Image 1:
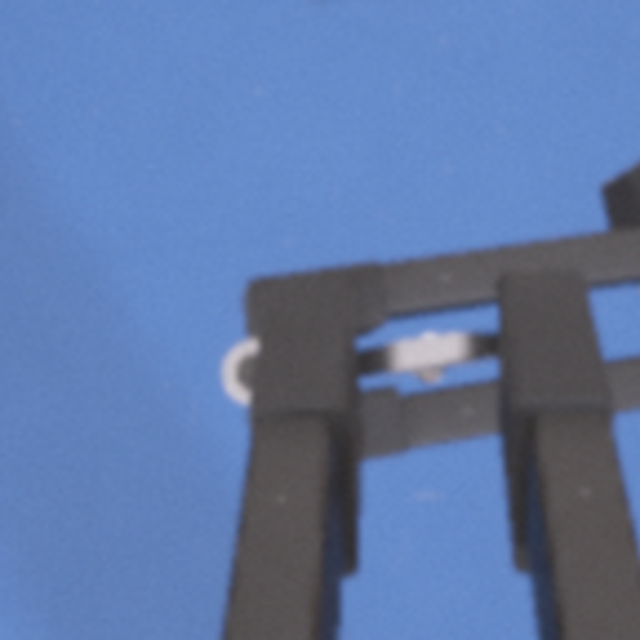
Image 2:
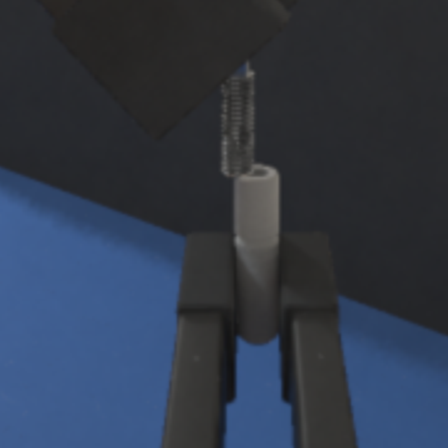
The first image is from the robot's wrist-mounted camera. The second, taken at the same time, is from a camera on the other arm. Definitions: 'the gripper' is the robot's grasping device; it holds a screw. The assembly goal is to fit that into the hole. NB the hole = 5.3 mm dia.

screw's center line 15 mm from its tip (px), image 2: [238, 82]
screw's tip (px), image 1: [428, 363]
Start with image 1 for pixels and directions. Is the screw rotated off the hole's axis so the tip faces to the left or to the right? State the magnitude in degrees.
left, 2°
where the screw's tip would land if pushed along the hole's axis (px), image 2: [238, 225]
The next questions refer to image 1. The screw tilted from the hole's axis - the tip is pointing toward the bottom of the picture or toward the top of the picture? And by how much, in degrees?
down, 1°
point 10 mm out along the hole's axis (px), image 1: [240, 370]
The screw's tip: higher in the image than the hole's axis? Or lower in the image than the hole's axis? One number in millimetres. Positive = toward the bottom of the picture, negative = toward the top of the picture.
-0.9
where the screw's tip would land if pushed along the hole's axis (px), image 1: [430, 364]
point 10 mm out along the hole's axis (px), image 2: [255, 124]
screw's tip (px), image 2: [238, 172]
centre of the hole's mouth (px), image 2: [256, 172]
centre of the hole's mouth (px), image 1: [253, 372]
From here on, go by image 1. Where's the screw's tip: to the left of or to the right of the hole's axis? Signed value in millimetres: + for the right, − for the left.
25.1
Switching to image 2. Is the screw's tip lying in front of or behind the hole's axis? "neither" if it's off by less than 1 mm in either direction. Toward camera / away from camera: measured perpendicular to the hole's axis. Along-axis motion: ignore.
in front
